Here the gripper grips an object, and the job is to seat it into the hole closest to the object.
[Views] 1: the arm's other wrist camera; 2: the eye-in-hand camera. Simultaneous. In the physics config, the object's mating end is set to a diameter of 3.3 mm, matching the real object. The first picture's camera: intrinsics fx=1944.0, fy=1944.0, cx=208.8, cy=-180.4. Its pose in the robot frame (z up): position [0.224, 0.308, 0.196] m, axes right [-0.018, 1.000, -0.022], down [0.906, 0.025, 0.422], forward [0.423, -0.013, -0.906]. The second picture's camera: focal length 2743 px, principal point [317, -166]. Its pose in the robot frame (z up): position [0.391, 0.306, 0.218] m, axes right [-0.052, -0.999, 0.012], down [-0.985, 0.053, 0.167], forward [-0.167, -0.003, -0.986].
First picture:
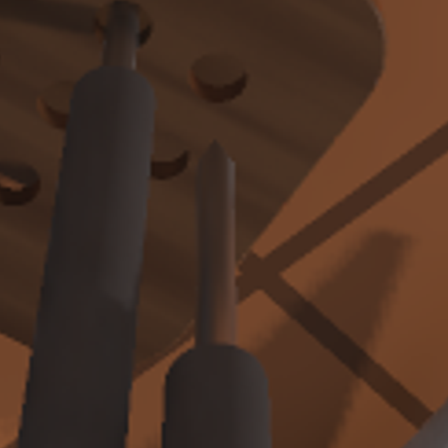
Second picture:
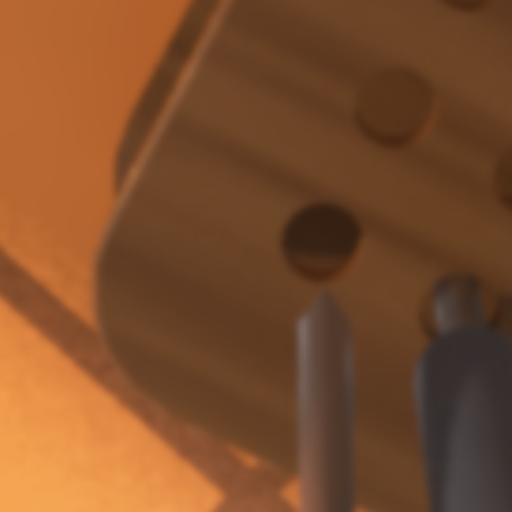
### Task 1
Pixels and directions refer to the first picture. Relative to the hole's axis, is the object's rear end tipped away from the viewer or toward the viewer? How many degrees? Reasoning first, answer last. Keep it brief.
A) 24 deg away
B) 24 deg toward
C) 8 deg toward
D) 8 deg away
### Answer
Tip at [215, 142]
30 mm back along its center line: [215, 313]
If it were straight, that would be at [207, 354]
The difference has a component of 39.5 px toward the viewer
At about 9.85 px/mm, that's 39.5 / 9.85 = 4.0 mm
Its rear end leans asin(4.0 / 30) = 8° that way, so its tip points away from the viewer
Answer: C

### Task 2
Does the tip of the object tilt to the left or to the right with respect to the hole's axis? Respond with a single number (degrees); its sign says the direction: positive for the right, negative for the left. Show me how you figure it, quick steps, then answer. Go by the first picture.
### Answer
Tip at [215, 142]
30 mm back along its center line: [215, 313]
If it were straight, that would be at [207, 354]
The difference has a component of 6.7 px to the right
At about 12.4 px/mm, that's 6.7 / 12.4 = 0.5 mm
Its rear end leans asin(0.5 / 30) = 1° that way, so its tip points to the left
Answer: -1

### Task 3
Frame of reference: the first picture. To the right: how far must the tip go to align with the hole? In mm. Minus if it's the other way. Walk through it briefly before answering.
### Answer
Tip at [215, 142], hole at [218, 77]
Gap along the axis ≈ 11.1 mm
Pushed straight in, it lands at [217, 78]
Its miss has a component of 0.8 px to the left
Scale that way ≈ 9.98 px/mm
Offset = 0.8 / 9.98 = 0.1 mm
Answer: 0.1

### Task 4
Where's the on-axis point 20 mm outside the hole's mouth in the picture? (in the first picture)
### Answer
[214, 197]

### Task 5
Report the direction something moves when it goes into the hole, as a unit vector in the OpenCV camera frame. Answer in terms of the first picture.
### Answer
[0.02, -0.42, 0.91]

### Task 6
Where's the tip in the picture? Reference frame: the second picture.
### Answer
[325, 292]

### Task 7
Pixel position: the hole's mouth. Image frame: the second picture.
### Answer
[322, 242]

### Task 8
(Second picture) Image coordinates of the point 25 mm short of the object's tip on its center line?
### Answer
[326, 488]

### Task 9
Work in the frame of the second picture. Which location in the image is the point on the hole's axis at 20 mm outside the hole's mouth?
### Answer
[326, 341]

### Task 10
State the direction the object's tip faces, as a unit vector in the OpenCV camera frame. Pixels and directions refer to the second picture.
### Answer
[0.00, -0.30, 0.95]

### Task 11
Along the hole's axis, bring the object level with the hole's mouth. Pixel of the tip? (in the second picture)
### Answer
[323, 240]

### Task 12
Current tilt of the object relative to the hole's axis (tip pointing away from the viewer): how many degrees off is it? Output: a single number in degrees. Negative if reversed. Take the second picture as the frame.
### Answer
-8

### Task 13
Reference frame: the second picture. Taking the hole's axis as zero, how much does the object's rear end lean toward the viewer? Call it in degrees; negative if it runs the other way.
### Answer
-8
